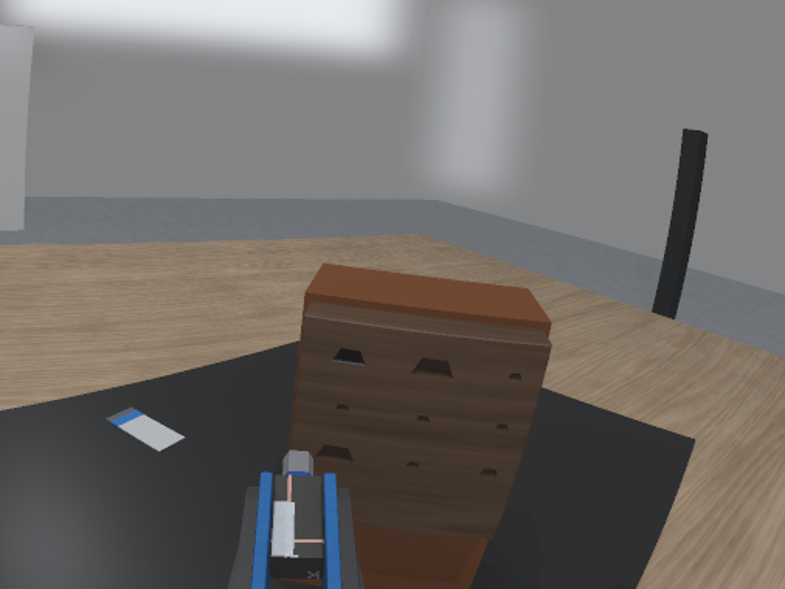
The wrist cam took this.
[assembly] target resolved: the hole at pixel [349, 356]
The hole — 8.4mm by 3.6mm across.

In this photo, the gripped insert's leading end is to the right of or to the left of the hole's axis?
Left

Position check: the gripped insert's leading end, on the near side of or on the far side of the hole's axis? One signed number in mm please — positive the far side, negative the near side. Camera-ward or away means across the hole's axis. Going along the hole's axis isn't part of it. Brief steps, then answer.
Tip at (298, 454), hole at (349, 356)
Gap along the axis ≈ 27.9 mm
Pushed straight in, it lands at (318, 400)
Its miss has a component of 51.8 px to the far side
Scale that way ≈ 3.22 px/mm
Offset = 51.8 / 3.22 = 16.1 mm
=> 16.1

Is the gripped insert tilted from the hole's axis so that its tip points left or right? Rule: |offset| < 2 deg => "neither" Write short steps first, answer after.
Tip at (298, 454)
30 mm back along its center line: (296, 559)
If it were straight, that would be at (267, 535)
The difference has a component of 35.6 px right
At about 5.18 px/mm, that's 35.6 / 5.18 = 6.9 mm
Its rear end leans asin(6.9 / 30) = 13° that way, so its tip points left
=> Left

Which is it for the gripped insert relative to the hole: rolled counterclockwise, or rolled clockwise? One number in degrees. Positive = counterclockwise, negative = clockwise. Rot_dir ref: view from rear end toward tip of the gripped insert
3

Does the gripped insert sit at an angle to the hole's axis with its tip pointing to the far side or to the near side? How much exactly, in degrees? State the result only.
Near side, 10 deg

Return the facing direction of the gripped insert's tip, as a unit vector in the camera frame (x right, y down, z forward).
[0.02, -0.34, 0.94]

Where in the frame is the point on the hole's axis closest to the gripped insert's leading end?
(336, 405)
